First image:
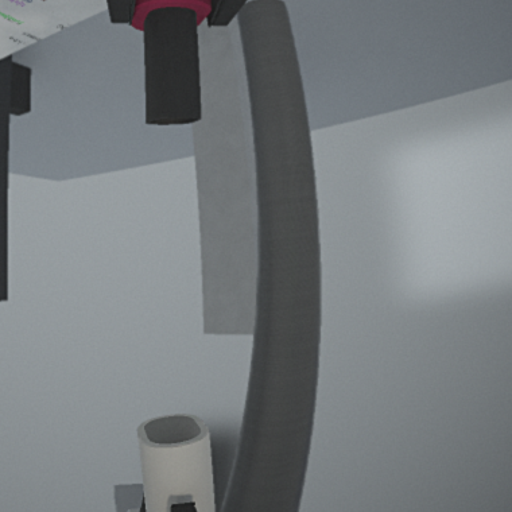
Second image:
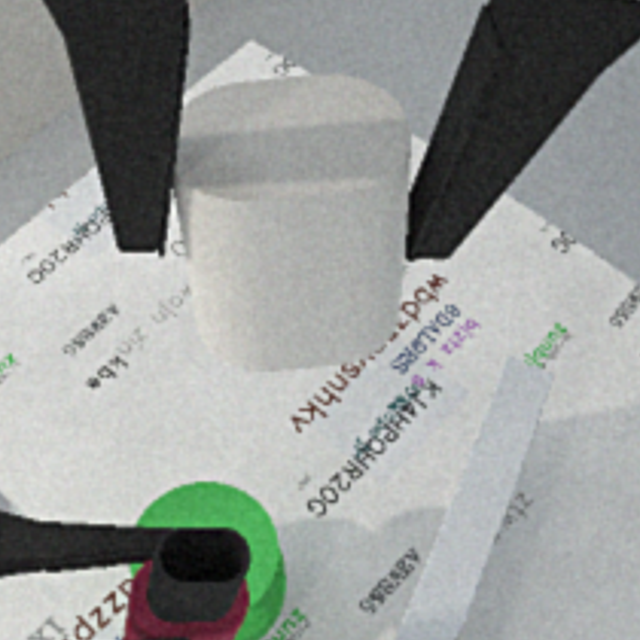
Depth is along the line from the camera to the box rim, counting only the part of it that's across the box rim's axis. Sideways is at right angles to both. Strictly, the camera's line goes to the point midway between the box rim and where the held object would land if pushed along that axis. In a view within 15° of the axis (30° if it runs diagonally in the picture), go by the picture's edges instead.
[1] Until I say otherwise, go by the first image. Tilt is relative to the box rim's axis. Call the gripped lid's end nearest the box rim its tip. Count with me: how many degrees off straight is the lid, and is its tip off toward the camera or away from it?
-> 10 degrees, away from the camera.

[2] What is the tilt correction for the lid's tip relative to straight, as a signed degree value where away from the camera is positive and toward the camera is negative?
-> -10°

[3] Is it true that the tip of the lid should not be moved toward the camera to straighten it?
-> No

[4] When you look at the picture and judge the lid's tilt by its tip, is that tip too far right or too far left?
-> The tip is too far left.

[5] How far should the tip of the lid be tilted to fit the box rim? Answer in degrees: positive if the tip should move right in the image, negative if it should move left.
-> +9°

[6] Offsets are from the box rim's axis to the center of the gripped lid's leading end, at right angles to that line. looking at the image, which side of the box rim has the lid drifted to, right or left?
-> right

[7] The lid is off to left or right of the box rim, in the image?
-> Right

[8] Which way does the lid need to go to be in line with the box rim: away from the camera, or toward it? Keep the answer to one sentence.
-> It needs to go toward the camera.

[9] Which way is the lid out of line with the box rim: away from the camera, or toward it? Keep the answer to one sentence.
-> It is out of line away from the camera.
